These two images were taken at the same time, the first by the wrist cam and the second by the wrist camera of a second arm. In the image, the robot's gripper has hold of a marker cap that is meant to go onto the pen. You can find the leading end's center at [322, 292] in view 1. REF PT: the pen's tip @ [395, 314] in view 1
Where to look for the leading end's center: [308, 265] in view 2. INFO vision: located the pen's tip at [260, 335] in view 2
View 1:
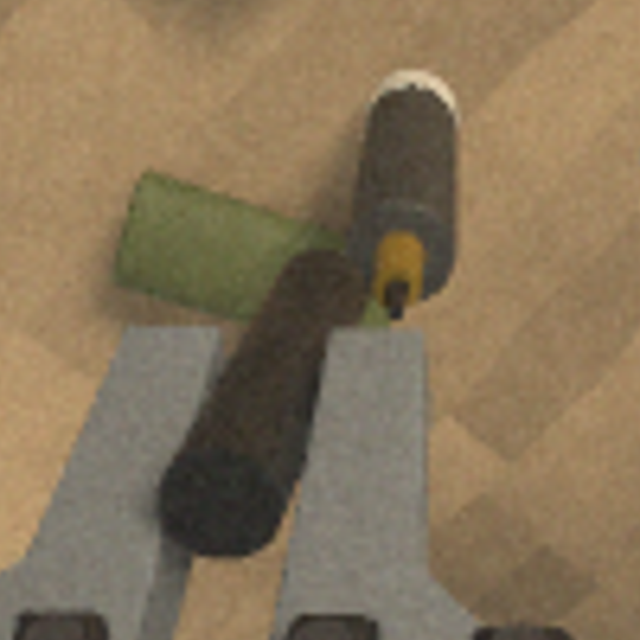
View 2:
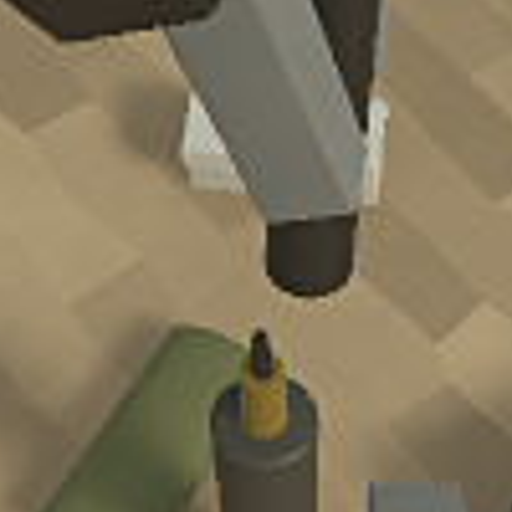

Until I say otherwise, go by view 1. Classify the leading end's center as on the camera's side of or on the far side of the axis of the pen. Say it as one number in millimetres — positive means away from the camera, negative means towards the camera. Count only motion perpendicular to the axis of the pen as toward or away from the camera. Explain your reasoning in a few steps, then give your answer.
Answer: View 1: leading end at [322, 292], pen at [395, 314]
View 2: leading end at [308, 265], pen at [260, 335]
Let g be the gap along the axis, d the offset away from view 1's camera, and s the offset to the right in view 1
s ≈ -8.4 mm
In view 1 it looks -1.7 mm out along the axis: 0.39 g + 0.92 d + 0.05 s = -1.7
In view 2 it looks 7.9 mm out along the axis: 0.55 g + 0.32 d - 0.77 s = 7.9
Solving: g = 4.5 mm, d = -3.3 mm
Answer: -3.3
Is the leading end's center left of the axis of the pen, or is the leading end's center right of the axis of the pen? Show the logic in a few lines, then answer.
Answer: Leading end at [322, 292], pen at [395, 314]
Gap along the axis ≈ 4.3 mm
Pushed straight on, it lands at [325, 277]
Its miss has a component of 74.1 px left
Scale that way ≈ 8.81 px/mm
Offset = 74.1 / 8.81 = 8.4 mm
Answer: left
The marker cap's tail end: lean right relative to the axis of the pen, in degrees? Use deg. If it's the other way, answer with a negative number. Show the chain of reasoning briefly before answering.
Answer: Leading end at [322, 292]
50 mm back along its center line: [221, 501]
If it were straight, that would be at [276, 516]
The difference has a component of 56.3 px left
At about 12.32 px/mm, that's 56.3 / 12.32 = 4.6 mm
Its tail end leans asin(4.6 / 50) = 5° that way, so its leading end points right
Answer: -5
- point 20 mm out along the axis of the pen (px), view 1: [388, 388]
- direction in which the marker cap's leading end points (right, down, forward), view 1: [0.02, -0.40, 0.92]
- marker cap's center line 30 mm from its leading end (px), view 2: [321, 69]
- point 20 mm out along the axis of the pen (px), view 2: [254, 231]
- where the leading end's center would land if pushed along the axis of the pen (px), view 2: [308, 286]
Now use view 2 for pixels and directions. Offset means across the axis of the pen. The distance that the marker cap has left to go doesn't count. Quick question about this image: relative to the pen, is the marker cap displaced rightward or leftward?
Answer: It's displaced rightward.
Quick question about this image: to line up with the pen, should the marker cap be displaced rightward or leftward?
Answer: It should be displaced leftward.
